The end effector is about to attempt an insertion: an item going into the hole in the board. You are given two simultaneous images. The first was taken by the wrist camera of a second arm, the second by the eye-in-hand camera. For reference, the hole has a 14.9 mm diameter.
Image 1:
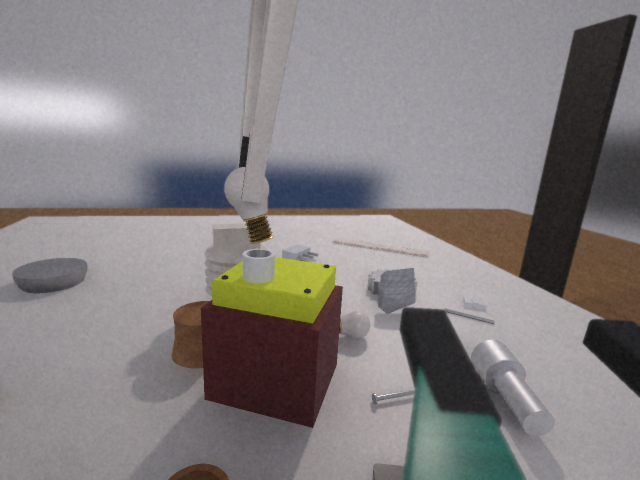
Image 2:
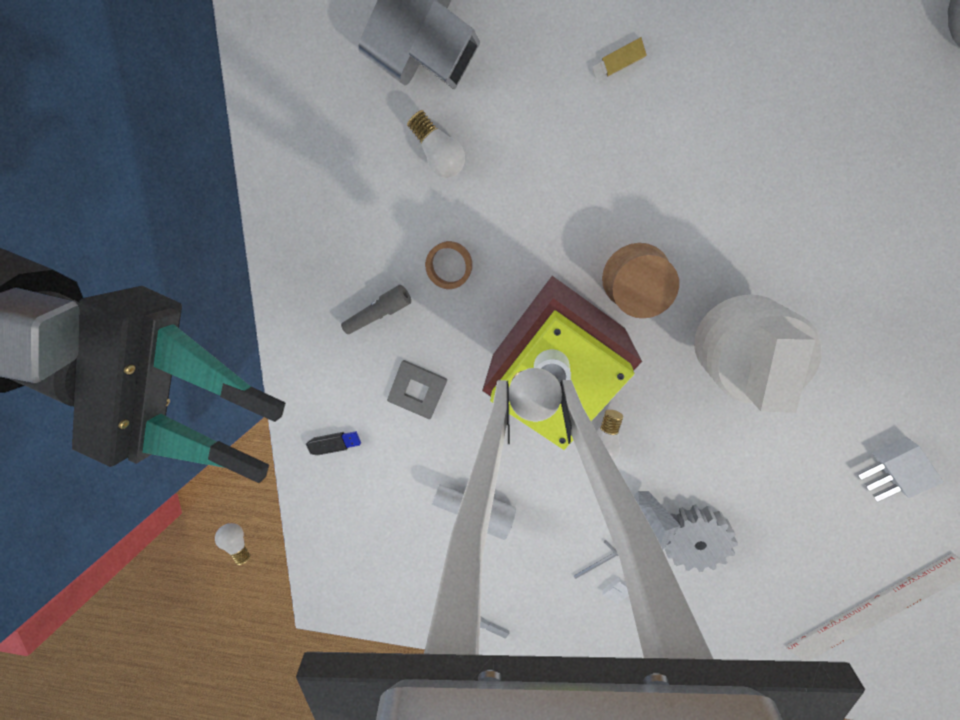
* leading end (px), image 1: [262, 240]
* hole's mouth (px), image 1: [259, 253]
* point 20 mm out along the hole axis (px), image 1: [259, 220]
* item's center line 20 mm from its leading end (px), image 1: [251, 205]
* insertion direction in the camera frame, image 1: [-0.05, 0.96, 0.28]
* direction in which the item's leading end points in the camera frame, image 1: [0.25, 0.95, 0.17]
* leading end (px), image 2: [524, 383]
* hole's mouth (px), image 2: [551, 376]
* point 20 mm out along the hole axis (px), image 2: [552, 393]
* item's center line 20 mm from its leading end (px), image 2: [531, 390]
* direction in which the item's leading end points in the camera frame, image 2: [-0.07, -0.13, 0.99]
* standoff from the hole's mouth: 12.2 mm
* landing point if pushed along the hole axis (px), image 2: [525, 374]
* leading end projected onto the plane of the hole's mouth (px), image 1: [261, 261]

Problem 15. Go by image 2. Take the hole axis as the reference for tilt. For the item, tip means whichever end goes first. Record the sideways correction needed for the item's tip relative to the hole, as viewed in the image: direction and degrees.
Right, 11°

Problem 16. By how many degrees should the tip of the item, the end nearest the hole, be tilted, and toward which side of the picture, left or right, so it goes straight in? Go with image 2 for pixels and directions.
11° to the right

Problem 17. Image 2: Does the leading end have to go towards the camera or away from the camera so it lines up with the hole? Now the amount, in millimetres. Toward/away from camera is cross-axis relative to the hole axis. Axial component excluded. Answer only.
0.8 mm away

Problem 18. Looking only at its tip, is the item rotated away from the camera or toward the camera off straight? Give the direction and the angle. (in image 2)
Away from the camera, 15°

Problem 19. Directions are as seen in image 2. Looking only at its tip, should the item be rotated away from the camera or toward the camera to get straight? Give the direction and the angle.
Toward the camera, 15°
